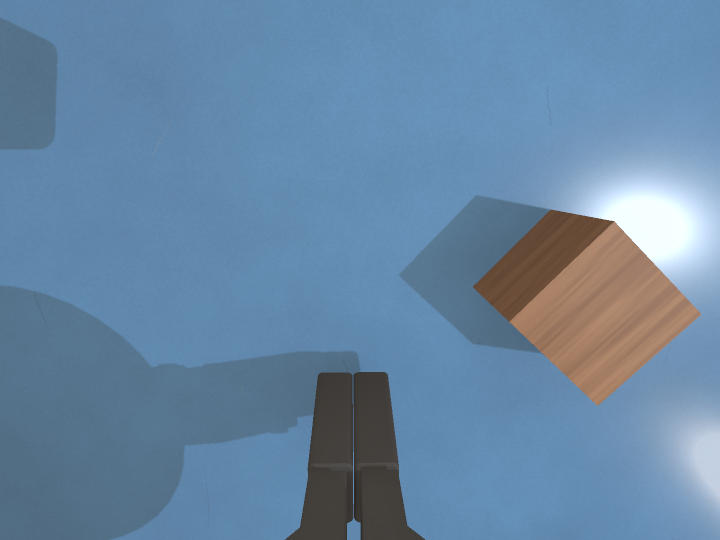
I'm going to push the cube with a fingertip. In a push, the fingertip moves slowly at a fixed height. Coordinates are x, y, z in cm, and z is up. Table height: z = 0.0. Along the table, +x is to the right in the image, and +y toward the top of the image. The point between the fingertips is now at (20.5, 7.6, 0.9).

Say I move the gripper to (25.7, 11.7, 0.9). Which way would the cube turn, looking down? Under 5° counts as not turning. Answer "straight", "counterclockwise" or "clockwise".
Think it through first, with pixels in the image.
The push goes from (353, 397) to (547, 256).
In the image, it goes mostly right.
The center of mass is at (572, 298). Projected to the push's height, it's at (561, 292).
The push's line passes above the center of mass.
Pushing right, above the center of mass, turns it clockwise.
Answer: clockwise
